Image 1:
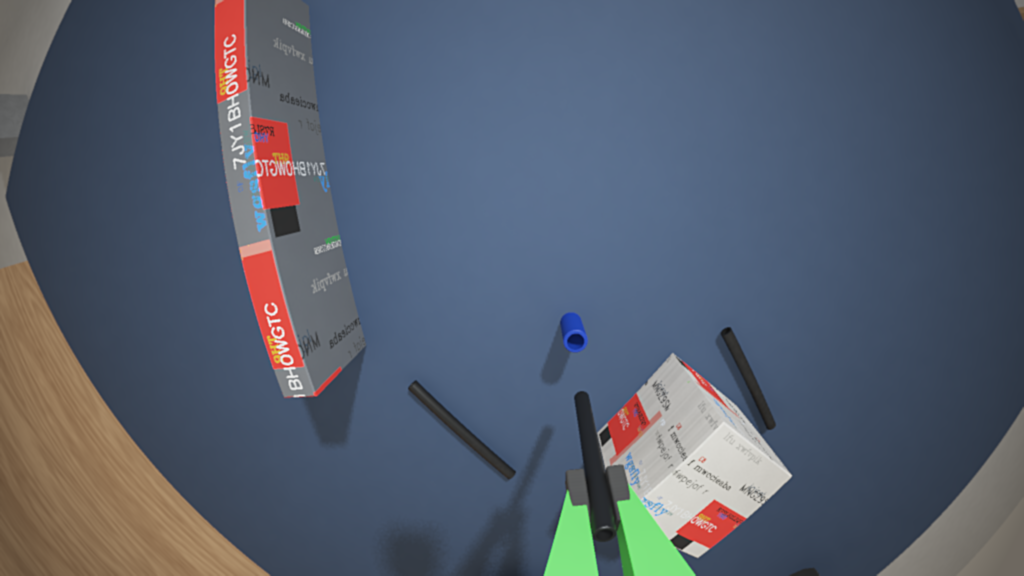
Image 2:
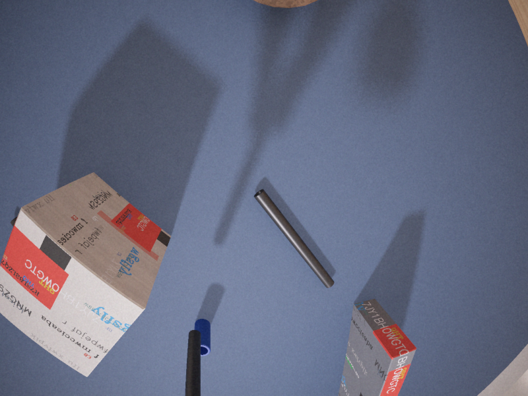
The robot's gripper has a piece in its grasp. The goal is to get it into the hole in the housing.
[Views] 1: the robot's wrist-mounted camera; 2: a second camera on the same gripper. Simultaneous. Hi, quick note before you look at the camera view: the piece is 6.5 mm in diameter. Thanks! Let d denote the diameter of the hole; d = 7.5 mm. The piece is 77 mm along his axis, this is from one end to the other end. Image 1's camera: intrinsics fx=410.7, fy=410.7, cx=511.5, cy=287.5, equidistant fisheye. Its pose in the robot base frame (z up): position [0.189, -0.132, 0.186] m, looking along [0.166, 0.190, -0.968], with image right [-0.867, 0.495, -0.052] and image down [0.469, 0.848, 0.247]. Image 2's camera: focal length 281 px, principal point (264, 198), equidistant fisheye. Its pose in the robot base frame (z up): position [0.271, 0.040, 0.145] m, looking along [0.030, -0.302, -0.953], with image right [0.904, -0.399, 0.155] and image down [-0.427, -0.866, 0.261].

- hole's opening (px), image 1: (575, 341)
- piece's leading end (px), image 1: (581, 397)
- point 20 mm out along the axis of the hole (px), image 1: (580, 361)
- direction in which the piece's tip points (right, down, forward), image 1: [0.06, -0.25, 0.97]
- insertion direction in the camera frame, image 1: [0.05, -0.25, 0.97]
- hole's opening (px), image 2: (201, 350)
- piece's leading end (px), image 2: (194, 334)
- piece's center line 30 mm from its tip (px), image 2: (193, 378)
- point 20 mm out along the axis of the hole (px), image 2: (201, 376)
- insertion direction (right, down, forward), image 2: [-0.16, -0.26, 0.95]
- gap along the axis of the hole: 0.0090 m
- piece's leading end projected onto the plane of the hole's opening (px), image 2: (195, 323)
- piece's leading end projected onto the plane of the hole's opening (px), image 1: (579, 387)

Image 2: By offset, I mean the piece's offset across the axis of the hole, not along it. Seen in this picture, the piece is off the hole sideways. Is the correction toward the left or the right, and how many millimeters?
Toward the right, 4.2 mm

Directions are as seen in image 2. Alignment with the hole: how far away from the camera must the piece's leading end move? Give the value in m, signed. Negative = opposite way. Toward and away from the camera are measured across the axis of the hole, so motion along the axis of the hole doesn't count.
0.0218

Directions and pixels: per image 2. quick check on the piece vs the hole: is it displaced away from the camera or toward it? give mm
toward the camera, 21.8 mm
